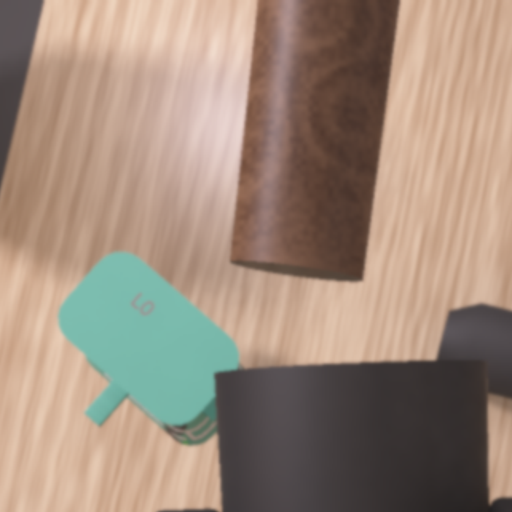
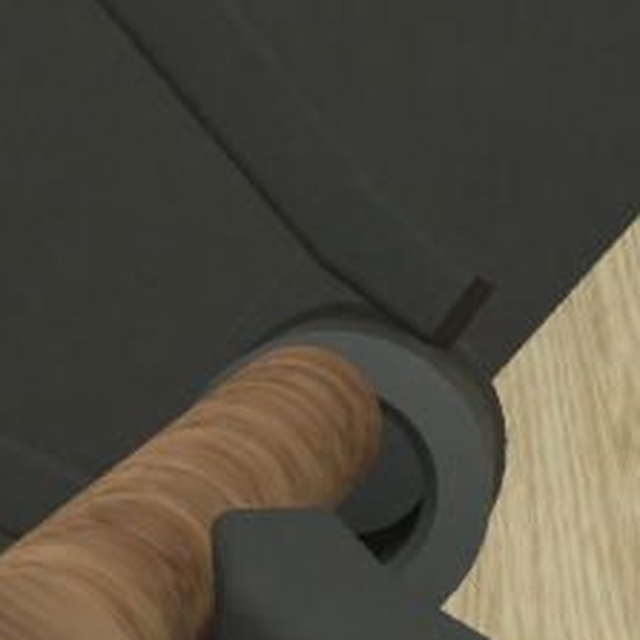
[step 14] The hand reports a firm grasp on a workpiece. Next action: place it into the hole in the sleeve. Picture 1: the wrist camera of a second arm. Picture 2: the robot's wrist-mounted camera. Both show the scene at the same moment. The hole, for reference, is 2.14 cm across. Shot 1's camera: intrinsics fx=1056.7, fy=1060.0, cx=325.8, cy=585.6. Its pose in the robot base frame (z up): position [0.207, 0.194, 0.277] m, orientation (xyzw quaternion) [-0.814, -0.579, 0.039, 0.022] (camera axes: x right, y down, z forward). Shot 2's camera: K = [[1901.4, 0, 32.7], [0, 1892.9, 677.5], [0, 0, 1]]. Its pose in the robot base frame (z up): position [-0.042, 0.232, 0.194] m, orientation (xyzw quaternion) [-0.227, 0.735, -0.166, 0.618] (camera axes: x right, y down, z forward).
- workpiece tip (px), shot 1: (296, 271)
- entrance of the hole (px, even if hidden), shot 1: (350, 367)
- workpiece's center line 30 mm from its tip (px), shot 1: (327, 14)
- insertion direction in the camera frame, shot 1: [0.04, 0.99, 0.17]
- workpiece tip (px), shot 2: (301, 425)
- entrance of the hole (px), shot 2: (326, 493)
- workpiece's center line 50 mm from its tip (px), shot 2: (163, 559)
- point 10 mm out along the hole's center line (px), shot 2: (318, 506)
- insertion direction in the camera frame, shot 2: [0.24, -0.23, 0.94]
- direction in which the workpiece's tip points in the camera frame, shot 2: [0.35, -0.34, 0.87]
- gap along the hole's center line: 12.0 mm
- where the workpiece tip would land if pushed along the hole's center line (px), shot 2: (312, 414)
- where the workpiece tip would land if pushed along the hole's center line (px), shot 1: (300, 368)
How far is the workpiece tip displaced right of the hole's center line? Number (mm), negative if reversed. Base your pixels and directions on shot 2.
-1.9
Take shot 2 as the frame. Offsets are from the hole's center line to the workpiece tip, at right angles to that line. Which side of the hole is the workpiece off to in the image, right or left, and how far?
Left, 1.9 mm
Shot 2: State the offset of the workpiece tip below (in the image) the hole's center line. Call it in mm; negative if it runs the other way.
-9.0
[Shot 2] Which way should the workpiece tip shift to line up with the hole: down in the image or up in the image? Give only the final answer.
down
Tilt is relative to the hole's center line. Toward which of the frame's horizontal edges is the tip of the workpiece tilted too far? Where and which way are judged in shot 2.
Toward the top edge
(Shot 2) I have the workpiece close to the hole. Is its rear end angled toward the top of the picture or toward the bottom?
Bottom
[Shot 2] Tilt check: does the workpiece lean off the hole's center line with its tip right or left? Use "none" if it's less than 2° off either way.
right
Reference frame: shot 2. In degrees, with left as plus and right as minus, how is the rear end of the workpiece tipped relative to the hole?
+7°
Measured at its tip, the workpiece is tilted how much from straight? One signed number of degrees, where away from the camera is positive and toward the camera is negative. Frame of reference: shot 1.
+2°
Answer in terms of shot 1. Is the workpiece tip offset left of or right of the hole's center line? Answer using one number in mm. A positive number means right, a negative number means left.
-6.5
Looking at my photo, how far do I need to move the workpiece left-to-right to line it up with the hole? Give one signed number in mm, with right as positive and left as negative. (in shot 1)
+6.5 mm
